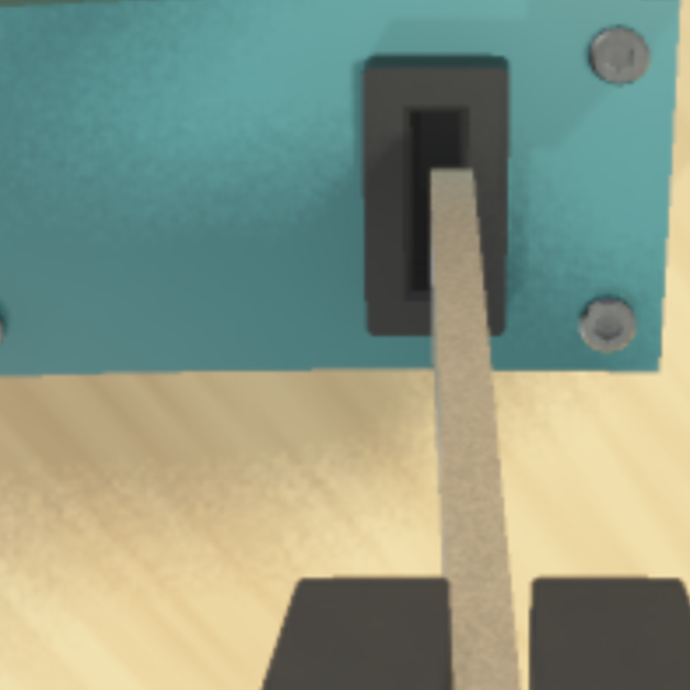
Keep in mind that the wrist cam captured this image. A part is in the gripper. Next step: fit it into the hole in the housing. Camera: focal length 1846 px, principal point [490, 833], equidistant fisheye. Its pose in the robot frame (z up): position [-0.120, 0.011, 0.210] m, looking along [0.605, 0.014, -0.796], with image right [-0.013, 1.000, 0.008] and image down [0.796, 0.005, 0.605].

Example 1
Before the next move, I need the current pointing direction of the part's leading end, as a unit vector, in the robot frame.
[-0.11, -0.04, -0.99]
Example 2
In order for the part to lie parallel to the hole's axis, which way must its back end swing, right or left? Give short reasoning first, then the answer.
Leading end at [452, 257]
50 mm back along its center line: [474, 605]
If it were straight, that would be at [443, 528]
The difference has a component of 34.3 px right
At about 16.11 px/mm, that's 34.3 / 16.11 = 2.1 mm
Its back end leans asin(2.1 / 50) = 2° that way, so its leading end points left
Answer: Left
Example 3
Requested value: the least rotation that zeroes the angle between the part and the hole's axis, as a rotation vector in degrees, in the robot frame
[2, -7, 0]
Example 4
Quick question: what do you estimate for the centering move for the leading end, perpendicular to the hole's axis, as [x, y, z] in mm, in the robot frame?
[-0.2, -1.7, 0.0]
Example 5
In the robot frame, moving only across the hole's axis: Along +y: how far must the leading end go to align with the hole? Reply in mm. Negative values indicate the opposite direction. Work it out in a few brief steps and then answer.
Move right ≈ -1.7 mm, along [0.04, 1.00, 0.00]
Move farther from the camera ≈ -0.2 mm, along [1.00, -0.04, 0.00]
y: -1.7 × 1.0 + -0.2 × -0.04 = -1.7 mm
Answer: -1.7
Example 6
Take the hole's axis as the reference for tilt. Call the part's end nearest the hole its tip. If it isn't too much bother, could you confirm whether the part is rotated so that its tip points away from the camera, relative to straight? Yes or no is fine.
No
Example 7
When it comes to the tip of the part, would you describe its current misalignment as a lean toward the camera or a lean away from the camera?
Toward
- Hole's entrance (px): [435, 205]
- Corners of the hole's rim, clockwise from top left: [410, 113], [461, 113], [459, 294], [411, 293]
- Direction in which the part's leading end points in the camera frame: [-0.04, -0.69, 0.72]
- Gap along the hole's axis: 14.1 mm
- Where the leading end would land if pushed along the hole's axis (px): [453, 207]
